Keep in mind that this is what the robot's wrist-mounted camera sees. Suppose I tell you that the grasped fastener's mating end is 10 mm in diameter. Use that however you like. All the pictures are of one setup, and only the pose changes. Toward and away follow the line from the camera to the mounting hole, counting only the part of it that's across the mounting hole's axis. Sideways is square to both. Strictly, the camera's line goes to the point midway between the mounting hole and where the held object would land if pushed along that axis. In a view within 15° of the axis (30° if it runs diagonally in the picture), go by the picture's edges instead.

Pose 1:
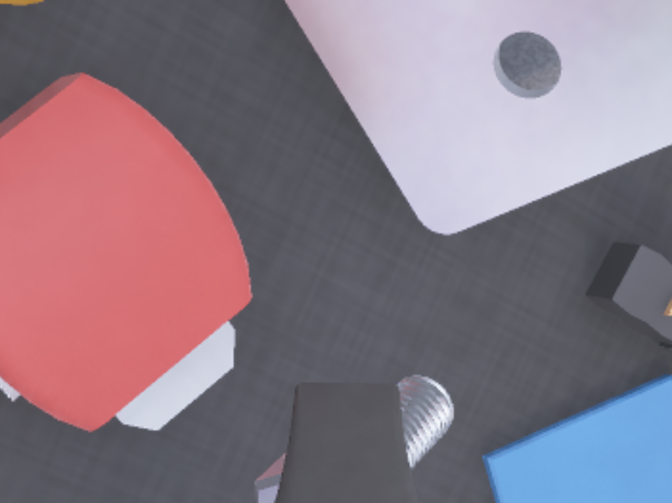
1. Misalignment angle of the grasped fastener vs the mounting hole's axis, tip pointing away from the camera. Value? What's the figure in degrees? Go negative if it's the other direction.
3
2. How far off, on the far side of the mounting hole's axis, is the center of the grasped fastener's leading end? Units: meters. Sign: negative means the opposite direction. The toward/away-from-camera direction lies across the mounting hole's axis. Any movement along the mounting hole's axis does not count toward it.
0.0267
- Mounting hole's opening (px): x=527, y=65
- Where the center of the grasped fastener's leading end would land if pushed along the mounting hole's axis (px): x=519, y=227
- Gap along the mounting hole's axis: 0.0534 m

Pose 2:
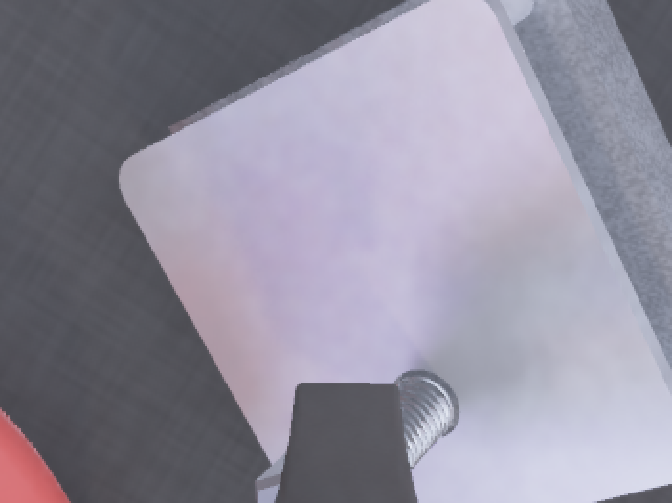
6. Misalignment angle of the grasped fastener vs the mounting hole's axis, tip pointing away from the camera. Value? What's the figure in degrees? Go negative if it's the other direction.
0
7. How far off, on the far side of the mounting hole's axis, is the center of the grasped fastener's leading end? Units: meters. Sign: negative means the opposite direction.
0.0000
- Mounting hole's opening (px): x=424, y=404
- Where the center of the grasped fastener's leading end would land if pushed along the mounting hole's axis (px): x=424, y=404
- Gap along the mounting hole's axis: 0.0002 m

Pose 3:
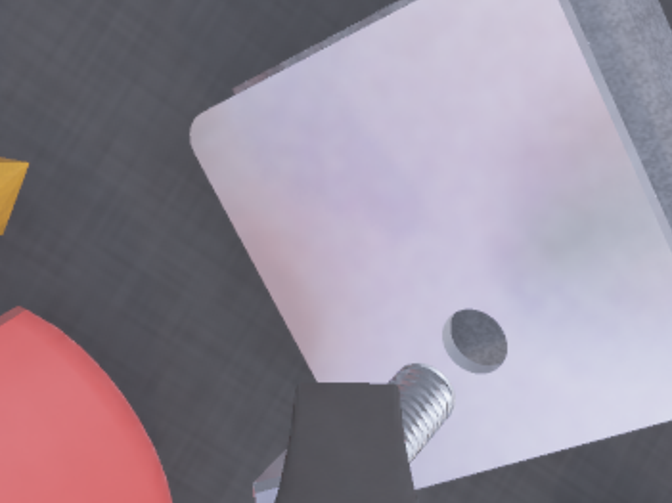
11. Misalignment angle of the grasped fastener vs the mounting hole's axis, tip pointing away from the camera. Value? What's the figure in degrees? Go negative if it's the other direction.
-4
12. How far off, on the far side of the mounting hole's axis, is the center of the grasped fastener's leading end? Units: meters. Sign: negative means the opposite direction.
-0.0033
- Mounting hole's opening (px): x=474, y=341
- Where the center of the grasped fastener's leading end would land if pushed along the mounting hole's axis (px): x=486, y=328
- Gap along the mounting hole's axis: 0.0221 m

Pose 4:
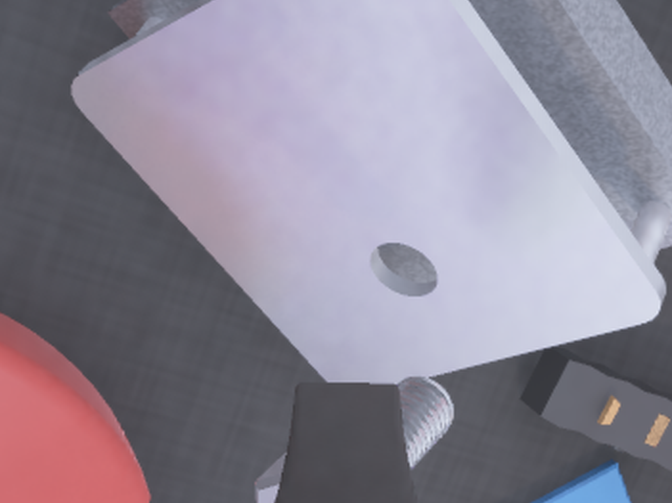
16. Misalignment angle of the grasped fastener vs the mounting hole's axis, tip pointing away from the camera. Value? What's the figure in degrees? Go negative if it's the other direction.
17
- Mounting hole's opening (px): x=403, y=270
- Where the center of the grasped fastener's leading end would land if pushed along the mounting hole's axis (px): x=473, y=300
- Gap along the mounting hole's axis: 0.0219 m

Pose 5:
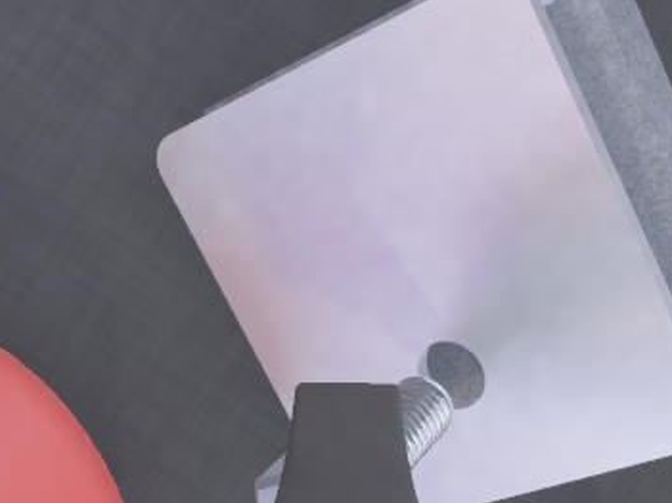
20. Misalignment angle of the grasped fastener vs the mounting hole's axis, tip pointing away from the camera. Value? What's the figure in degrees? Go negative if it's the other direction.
-1
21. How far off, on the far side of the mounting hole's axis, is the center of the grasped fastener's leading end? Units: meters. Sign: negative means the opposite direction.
0.0000
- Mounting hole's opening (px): x=451, y=375
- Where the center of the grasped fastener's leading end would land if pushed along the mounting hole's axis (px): x=452, y=376
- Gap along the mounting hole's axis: 0.0099 m

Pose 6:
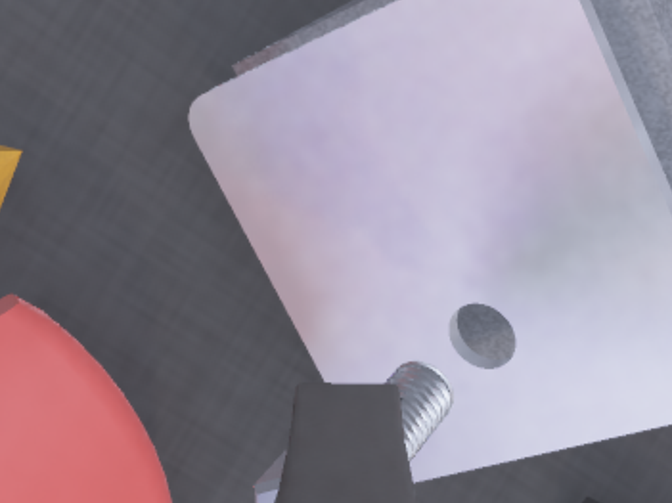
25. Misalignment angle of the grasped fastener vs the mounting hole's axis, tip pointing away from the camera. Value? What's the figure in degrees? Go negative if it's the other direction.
-2
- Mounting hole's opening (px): x=481, y=336
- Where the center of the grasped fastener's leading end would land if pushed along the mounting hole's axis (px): x=473, y=334
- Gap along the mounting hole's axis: 0.0176 m
